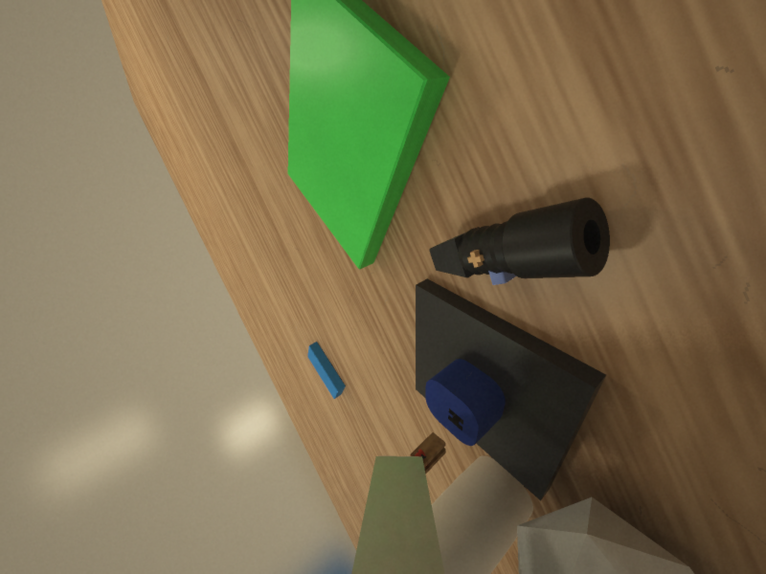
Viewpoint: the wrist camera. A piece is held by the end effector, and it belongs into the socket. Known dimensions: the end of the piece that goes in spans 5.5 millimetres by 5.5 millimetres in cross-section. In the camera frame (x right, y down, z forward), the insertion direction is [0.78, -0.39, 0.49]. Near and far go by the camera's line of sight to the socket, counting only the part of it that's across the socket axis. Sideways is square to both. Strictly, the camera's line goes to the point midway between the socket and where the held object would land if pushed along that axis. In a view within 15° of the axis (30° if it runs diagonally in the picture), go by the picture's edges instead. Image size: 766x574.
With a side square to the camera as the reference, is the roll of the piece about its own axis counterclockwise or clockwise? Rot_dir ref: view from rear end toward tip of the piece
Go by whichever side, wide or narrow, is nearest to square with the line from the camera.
Counterclockwise

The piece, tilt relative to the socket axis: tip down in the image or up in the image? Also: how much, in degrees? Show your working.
Tip at (439, 442)
10 mm back along its center line: (419, 462)
If it were straight, that would be at (418, 461)
The difference has a component of 1.5 px down in the image
At about 3.44 px/mm, that's 1.5 / 3.44 = 0.4 mm
Its rear end leans asin(0.4 / 10) = 2° that way, so its tip points up in the image
Answer: Up, 2°

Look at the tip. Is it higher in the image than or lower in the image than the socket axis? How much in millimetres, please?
Lower, 1.8 mm

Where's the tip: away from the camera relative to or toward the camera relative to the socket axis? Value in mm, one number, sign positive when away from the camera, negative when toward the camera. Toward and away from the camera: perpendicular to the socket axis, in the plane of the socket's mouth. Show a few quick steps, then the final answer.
Tip at (439, 442), socket at (455, 419)
Gap along the axis ≈ 8.0 mm
Pushed straight in, it lands at (455, 427)
Its miss has a component of 5.6 px away from the camera
Scale that way ≈ 1.3 px/mm
Offset = 5.6 / 1.3 = 4.3 mm
Answer: 4.3

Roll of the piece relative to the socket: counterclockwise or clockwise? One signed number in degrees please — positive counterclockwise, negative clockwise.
6

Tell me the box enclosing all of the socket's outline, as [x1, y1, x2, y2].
[448, 408, 463, 430]

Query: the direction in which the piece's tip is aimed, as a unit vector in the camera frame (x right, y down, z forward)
[0.75, -0.41, 0.52]

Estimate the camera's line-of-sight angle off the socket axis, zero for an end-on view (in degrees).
63°
